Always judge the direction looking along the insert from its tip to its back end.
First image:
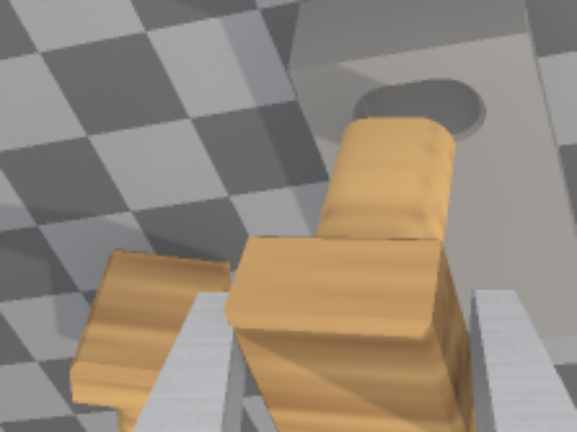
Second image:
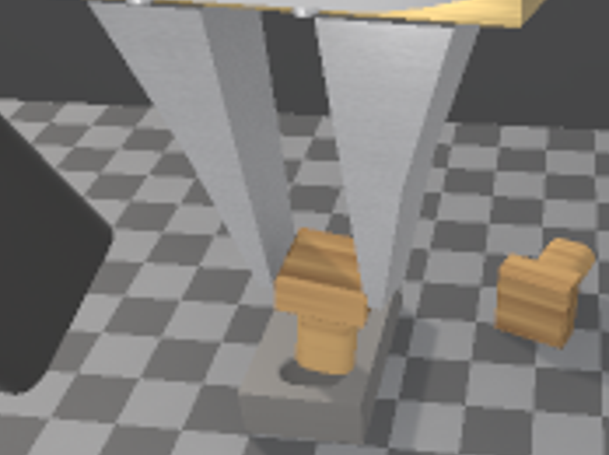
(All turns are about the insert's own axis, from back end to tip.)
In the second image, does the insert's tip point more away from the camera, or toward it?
Away

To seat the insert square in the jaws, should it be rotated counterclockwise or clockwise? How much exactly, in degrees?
Counterclockwise, 13°
